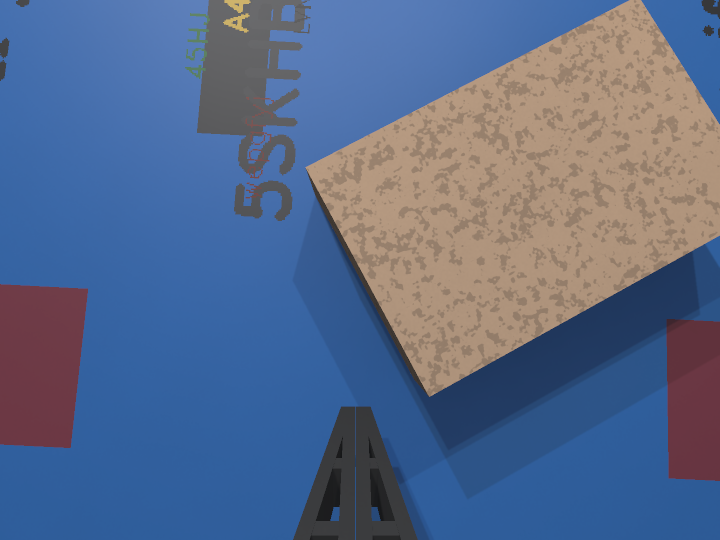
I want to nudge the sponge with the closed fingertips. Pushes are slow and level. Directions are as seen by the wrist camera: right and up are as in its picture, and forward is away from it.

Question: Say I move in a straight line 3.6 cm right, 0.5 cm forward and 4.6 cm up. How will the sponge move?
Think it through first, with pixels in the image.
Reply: The push goes from [355, 420] to [480, 255].
In the image, it goes mostly up.
The center of mass is at [518, 200].
The push's line passes through the center of mass.
Pushing up, through the center of mass, slides it with almost no turn.
Answer: It slides along with almost no turn.

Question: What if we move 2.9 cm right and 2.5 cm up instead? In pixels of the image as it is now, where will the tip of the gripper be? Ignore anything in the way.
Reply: [459, 331]

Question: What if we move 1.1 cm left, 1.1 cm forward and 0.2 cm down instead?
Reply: [318, 416]

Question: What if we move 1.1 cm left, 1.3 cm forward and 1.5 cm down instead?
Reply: [321, 453]
